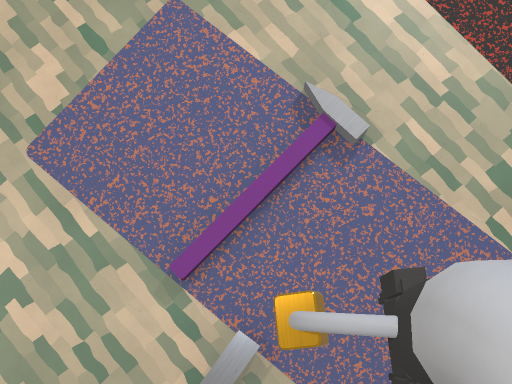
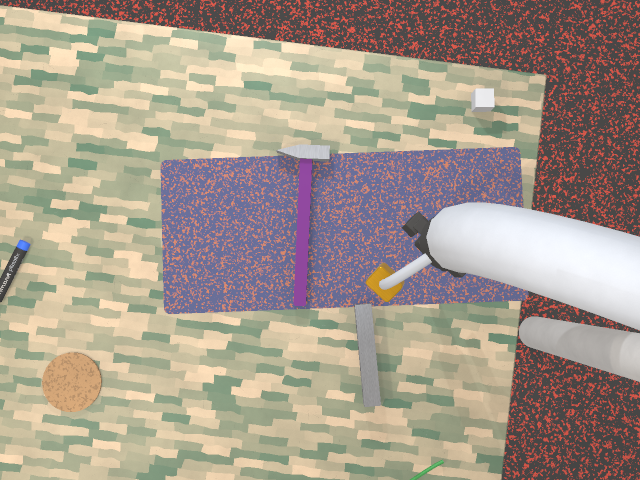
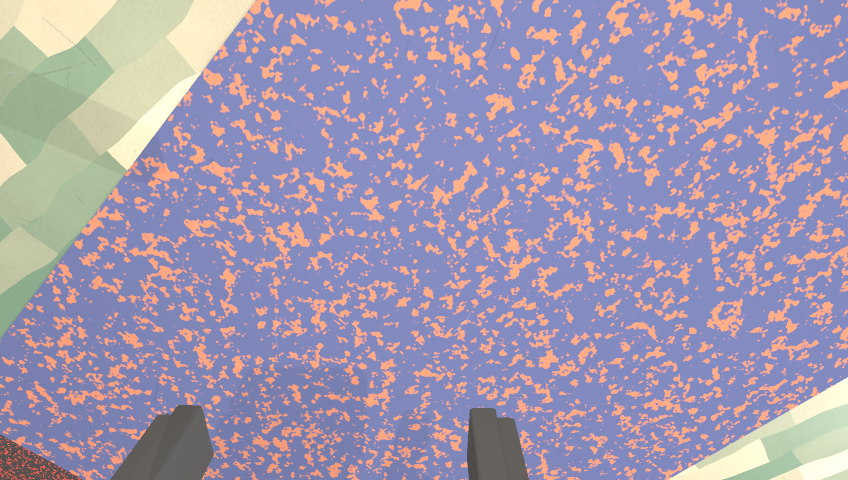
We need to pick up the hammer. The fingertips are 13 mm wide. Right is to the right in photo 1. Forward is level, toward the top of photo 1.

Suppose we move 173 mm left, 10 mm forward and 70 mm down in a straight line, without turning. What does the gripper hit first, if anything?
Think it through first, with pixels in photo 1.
Path of the gripper's tip: (392, 337) to (204, 329)
Height above the table: 61 mm to -9 mm
After 136 mm, a finger hits the solid steel bar at (246, 364).
Answer: The solid steel bar
